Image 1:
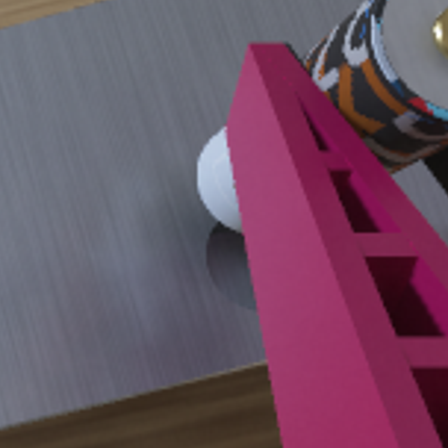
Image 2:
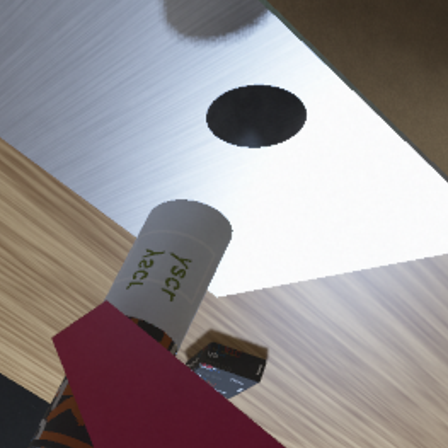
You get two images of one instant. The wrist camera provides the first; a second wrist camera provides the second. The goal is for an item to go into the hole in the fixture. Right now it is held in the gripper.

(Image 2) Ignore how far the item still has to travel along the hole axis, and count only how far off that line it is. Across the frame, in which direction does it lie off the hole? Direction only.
left

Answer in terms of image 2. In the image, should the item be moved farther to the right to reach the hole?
Yes
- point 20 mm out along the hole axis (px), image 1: (287, 239)

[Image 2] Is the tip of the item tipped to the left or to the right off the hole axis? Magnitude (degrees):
right, 4.3 degrees

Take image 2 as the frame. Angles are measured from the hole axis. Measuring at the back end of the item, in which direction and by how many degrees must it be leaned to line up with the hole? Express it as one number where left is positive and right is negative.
-4.3°
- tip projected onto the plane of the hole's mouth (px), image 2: (220, 144)

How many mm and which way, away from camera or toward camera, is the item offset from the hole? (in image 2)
10 mm away from the camera.
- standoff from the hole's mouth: 23 mm
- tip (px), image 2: (189, 226)
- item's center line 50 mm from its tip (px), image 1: (395, 82)
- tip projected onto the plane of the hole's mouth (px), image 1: (226, 206)
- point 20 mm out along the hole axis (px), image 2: (225, 195)

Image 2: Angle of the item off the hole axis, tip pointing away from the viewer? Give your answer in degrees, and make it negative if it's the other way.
5.4
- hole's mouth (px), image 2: (254, 118)
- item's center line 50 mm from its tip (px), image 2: (98, 409)
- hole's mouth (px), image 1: (261, 257)
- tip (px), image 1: (253, 179)
